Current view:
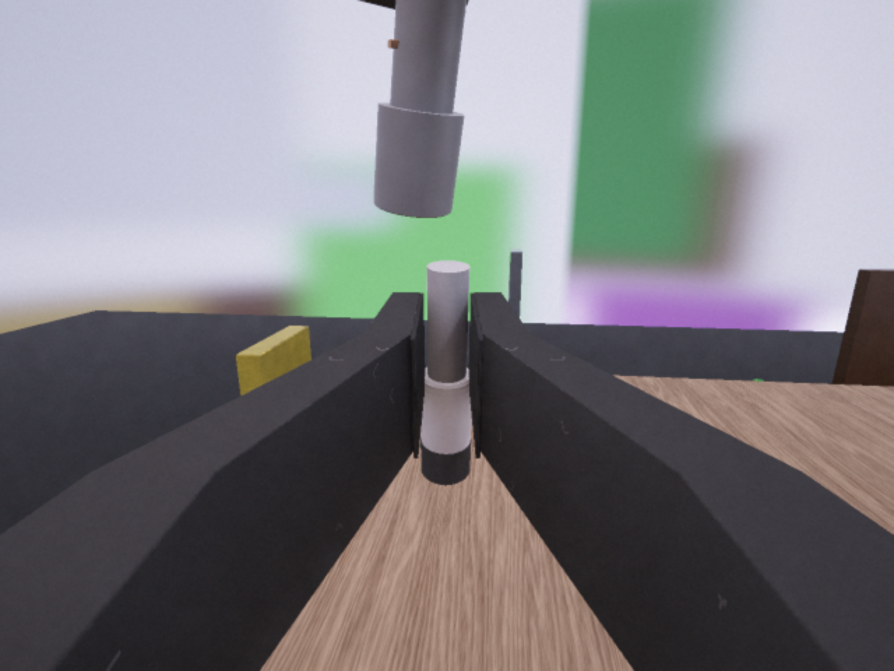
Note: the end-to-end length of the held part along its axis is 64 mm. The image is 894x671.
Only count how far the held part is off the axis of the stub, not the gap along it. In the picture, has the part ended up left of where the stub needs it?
Yes

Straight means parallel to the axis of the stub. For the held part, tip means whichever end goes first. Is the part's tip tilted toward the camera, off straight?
No.

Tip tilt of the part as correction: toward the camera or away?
As correction, the tip should be tilted 5° toward the camera.

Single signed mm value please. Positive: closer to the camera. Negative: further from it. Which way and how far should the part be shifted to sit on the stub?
9

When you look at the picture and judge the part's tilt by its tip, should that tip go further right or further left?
The tip should go further right.
